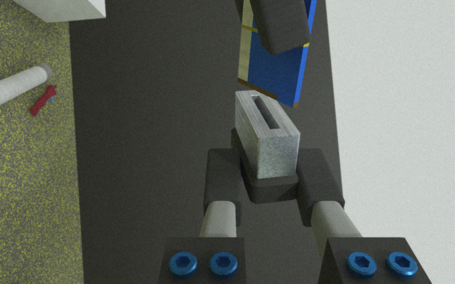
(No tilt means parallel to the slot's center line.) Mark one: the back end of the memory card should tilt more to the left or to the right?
left

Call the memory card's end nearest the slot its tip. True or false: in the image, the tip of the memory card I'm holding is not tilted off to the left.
False

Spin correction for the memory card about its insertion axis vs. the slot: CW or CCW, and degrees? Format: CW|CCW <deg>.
CW 30

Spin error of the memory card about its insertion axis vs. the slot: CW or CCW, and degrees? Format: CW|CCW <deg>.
CCW 30

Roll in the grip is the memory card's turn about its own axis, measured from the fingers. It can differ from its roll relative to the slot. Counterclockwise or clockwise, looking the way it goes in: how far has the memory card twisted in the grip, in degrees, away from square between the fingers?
counterclockwise, 30 degrees

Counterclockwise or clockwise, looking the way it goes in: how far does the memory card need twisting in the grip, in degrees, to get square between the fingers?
clockwise, 30 degrees

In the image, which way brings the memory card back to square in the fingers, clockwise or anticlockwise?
clockwise
